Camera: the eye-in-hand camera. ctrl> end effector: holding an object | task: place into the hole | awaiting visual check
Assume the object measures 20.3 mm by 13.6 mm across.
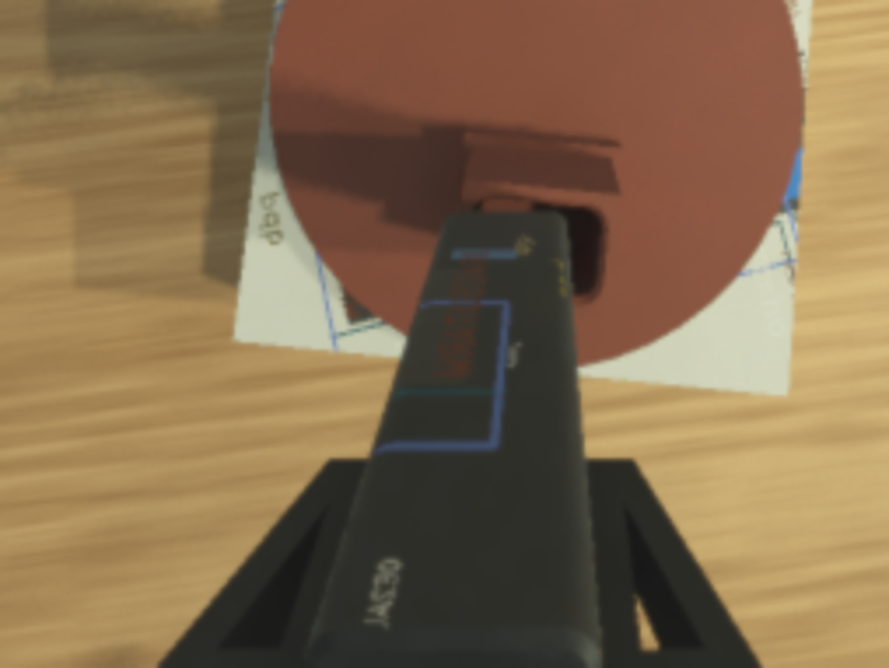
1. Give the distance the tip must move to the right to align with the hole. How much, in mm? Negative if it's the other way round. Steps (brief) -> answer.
Tip at (504, 252), hole at (536, 249)
Gap along the axis ≈ 3.4 mm
Pushed straight in, it lands at (505, 244)
Its miss has a component of 31.6 px to the left
Scale that way ≈ 5.97 px/mm
Offset = 31.6 / 5.97 = 5.3 mm
Answer: 5.3
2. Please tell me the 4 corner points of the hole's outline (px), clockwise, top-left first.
(478, 198), (603, 210), (596, 301), (469, 288)
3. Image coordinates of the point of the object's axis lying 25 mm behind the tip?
(496, 328)
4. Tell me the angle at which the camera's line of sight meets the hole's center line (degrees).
21
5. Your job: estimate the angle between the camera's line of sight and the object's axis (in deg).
21
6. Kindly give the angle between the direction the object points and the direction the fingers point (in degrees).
6
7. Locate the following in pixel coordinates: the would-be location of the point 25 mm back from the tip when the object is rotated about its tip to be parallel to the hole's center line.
(496, 328)
